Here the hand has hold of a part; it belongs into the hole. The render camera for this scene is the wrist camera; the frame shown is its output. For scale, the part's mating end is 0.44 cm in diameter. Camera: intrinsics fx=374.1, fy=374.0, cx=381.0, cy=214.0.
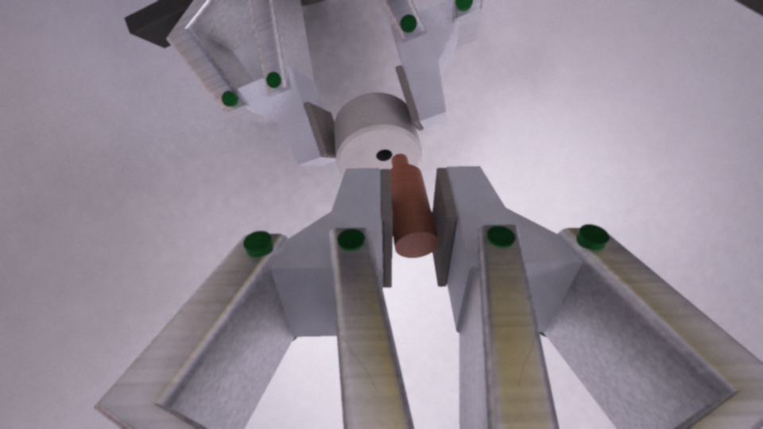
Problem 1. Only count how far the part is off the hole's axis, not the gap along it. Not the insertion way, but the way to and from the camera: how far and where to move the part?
9 mm farther from the camera
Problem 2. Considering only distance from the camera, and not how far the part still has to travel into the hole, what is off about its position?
It is too close to the camera
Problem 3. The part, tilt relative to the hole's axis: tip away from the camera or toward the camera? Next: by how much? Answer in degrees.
away, 3°
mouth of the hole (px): (384, 155)
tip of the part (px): (399, 159)
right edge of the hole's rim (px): (392, 153)
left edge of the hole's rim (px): (376, 156)
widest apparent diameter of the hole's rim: 17 px
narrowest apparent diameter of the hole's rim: 12 px
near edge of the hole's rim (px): (383, 149)
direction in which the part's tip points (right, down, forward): [-0.11, -0.76, 0.64]
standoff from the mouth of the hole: 11 mm
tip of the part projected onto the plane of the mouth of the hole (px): (393, 131)
